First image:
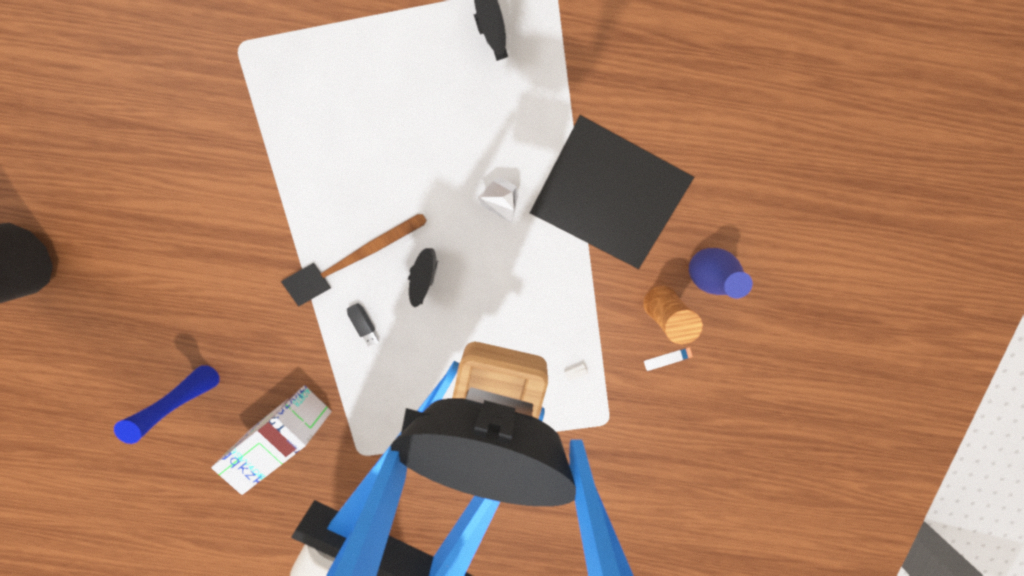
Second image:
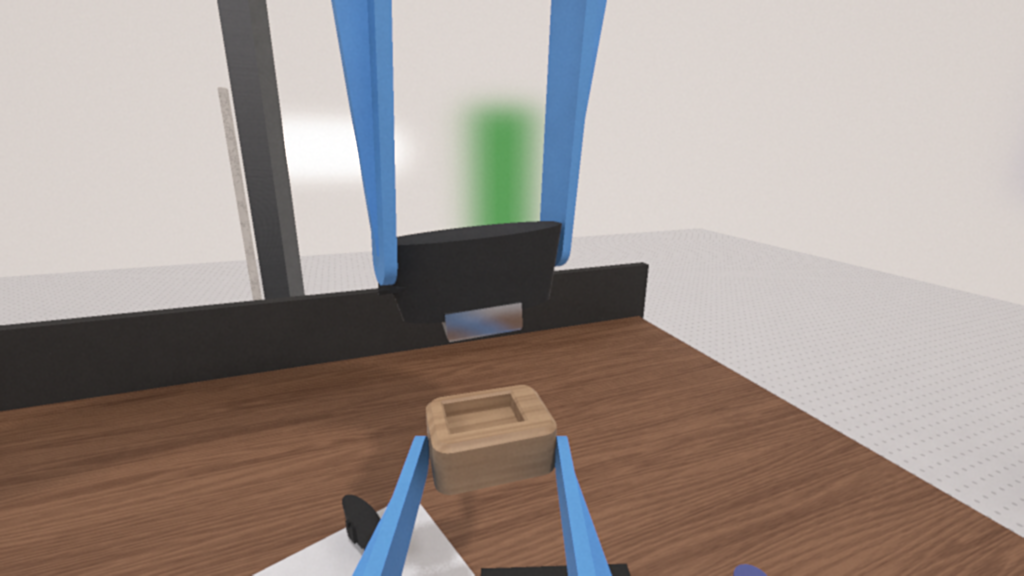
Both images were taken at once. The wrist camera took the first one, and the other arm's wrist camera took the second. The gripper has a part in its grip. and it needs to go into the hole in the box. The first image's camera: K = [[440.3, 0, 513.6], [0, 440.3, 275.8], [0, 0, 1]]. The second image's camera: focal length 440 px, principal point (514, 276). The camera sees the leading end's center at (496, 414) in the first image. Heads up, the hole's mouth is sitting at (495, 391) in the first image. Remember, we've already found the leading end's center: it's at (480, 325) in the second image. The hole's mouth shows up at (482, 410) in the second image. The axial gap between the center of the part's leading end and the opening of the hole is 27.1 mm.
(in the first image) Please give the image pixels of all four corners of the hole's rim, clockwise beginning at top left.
(472, 367), (526, 380), (517, 414), (464, 402)

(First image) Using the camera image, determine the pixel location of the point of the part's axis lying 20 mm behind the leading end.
(488, 448)

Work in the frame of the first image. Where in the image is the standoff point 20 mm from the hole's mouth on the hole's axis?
(491, 418)

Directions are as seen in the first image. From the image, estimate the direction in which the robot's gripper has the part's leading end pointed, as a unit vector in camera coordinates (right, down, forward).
[0.09, -0.25, 0.97]

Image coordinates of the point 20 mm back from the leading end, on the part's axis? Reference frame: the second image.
(475, 266)

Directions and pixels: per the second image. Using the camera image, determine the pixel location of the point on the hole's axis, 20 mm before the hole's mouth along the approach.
(481, 355)

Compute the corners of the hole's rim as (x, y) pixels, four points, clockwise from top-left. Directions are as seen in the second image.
(442, 401), (510, 391), (525, 419), (450, 432)

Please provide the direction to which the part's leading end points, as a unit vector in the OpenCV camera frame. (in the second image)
[0.06, 0.95, 0.30]

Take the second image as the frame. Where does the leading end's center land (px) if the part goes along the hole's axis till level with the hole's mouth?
(482, 398)

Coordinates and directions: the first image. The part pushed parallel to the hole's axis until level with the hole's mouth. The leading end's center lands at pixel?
(501, 378)

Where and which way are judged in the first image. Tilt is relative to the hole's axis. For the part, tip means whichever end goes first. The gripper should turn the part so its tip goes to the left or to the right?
So the tip goes to the left.

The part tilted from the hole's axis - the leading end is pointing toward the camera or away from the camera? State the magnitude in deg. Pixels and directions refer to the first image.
0°

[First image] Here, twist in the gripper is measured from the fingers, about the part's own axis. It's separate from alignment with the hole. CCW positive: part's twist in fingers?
-14°

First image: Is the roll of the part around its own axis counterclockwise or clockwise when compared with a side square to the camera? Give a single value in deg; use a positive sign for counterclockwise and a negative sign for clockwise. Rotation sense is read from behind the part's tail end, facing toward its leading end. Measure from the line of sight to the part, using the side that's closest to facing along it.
-1

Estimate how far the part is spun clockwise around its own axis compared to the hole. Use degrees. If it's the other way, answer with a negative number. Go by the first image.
0

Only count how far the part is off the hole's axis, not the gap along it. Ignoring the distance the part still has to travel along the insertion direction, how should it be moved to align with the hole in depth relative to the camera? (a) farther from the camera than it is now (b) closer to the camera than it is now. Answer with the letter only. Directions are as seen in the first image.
a

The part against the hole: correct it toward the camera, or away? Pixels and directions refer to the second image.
toward the camera

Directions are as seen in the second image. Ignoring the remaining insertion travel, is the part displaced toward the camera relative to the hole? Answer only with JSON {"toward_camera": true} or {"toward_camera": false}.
{"toward_camera": false}
